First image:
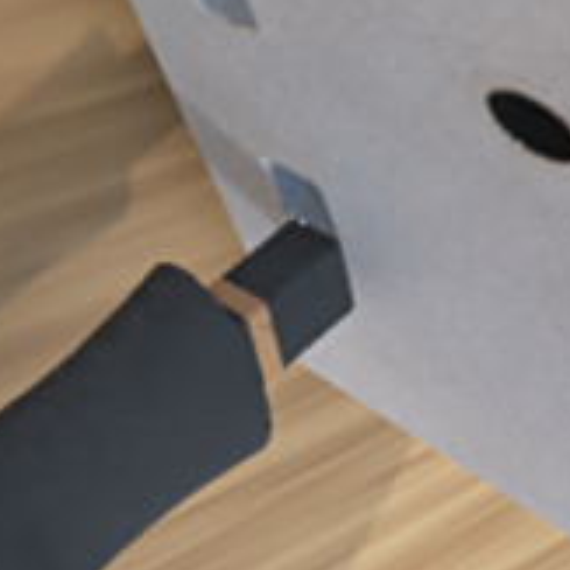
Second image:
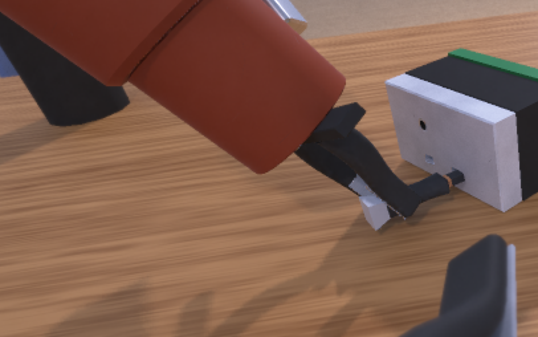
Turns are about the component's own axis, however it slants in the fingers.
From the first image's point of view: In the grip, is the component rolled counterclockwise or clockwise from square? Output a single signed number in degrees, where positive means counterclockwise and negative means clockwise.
-14

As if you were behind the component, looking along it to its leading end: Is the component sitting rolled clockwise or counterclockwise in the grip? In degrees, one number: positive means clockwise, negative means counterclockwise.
+14
